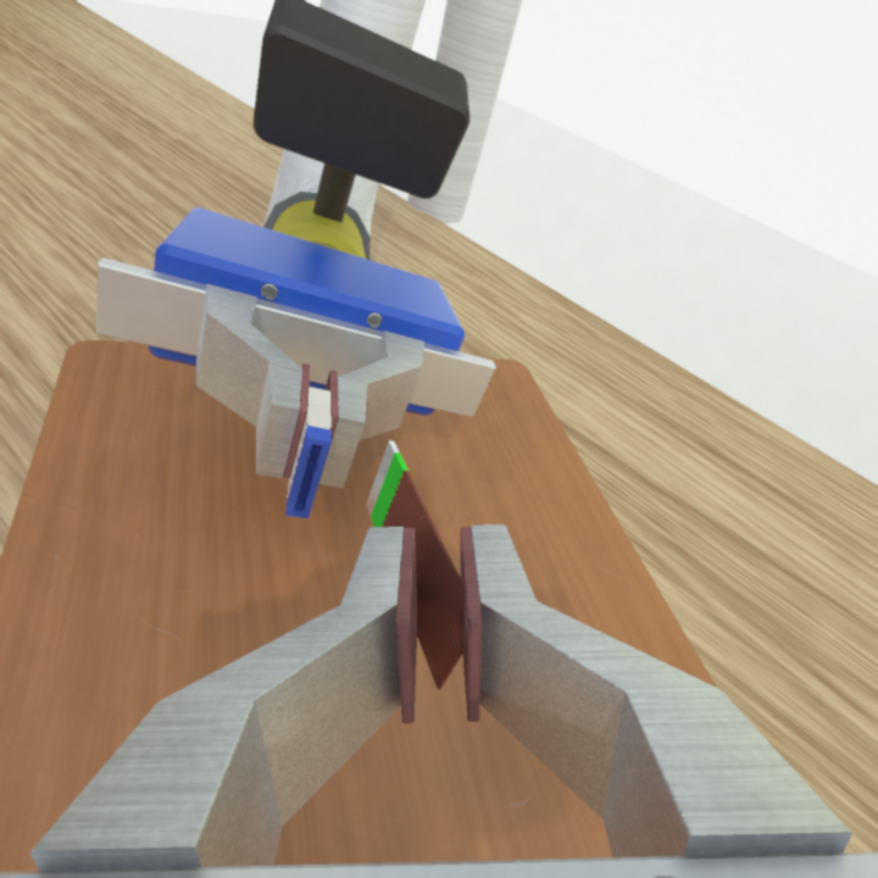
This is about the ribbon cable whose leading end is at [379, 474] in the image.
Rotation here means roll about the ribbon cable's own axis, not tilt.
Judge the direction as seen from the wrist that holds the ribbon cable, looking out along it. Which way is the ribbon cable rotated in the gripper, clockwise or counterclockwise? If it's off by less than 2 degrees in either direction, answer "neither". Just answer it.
clockwise
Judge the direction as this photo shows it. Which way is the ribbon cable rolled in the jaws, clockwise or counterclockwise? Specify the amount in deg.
clockwise, 22 degrees
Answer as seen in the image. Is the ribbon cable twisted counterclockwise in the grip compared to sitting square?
no
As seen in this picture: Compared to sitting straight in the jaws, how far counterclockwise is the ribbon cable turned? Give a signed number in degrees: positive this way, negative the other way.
-22
